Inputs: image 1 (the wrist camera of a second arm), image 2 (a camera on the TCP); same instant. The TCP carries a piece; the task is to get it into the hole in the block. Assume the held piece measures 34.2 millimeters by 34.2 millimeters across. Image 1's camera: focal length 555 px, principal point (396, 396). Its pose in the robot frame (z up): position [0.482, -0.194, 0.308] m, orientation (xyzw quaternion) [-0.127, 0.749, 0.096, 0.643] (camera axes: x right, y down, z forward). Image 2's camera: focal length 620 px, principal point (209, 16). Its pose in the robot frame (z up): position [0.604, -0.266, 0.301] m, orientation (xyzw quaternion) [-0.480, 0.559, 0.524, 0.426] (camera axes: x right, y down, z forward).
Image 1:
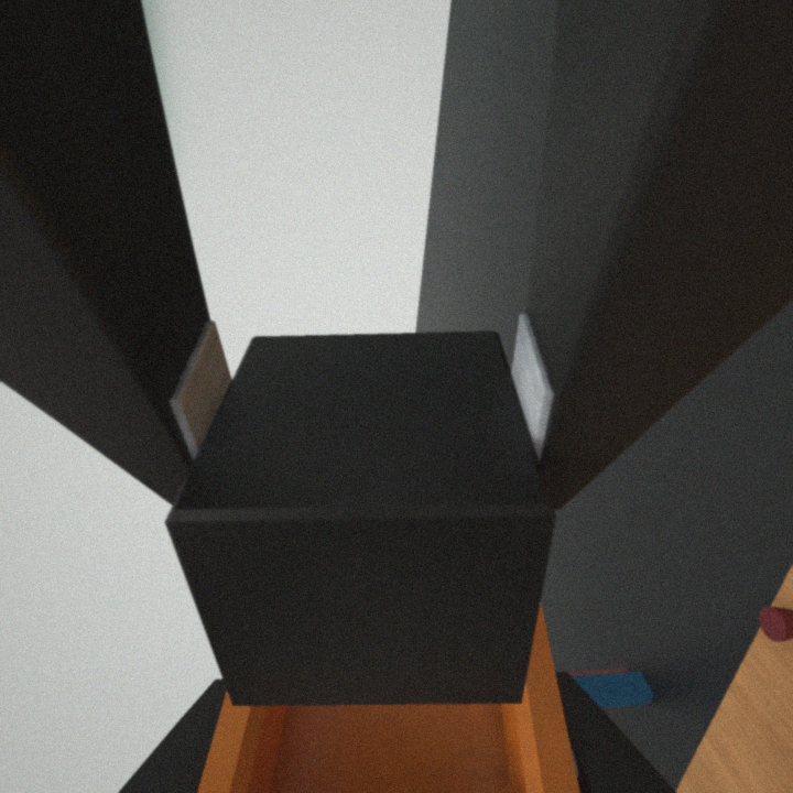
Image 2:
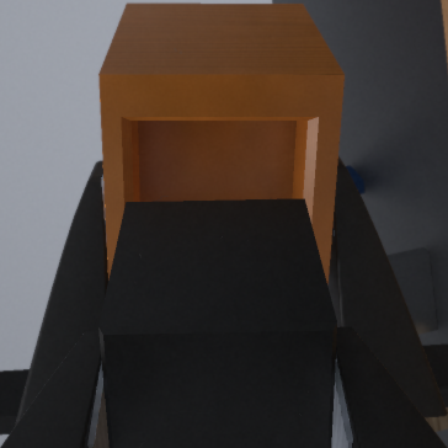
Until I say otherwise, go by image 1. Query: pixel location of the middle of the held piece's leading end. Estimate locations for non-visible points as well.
(380, 587)

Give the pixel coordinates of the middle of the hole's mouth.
(391, 661)

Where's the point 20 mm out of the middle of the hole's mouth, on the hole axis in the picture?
(389, 586)

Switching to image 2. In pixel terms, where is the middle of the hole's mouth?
(218, 202)

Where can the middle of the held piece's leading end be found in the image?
(216, 272)

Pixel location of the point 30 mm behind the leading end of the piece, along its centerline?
(219, 406)

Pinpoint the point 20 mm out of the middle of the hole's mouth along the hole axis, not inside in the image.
(222, 260)

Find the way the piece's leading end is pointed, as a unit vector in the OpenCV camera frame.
[0.00, -0.29, 0.96]

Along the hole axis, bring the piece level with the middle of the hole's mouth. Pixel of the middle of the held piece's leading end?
(213, 208)

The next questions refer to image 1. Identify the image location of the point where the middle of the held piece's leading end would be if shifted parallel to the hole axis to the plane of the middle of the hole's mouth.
(384, 669)

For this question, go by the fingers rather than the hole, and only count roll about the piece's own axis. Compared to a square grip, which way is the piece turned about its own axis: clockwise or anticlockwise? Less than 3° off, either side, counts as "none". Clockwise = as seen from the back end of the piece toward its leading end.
none

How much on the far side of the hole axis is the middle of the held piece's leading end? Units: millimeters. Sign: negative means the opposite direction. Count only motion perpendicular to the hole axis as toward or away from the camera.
-1.4

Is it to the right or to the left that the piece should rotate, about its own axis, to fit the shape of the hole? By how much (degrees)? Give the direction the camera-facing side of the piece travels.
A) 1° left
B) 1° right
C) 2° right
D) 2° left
D

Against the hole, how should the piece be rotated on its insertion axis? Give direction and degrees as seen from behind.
Clockwise 2°

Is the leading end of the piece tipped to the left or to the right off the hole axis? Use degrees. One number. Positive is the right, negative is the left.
1

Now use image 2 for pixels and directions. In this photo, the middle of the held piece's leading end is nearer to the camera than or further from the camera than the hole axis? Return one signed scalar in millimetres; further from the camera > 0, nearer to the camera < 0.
1.5

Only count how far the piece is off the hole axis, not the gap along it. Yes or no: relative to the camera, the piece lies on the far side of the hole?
Yes
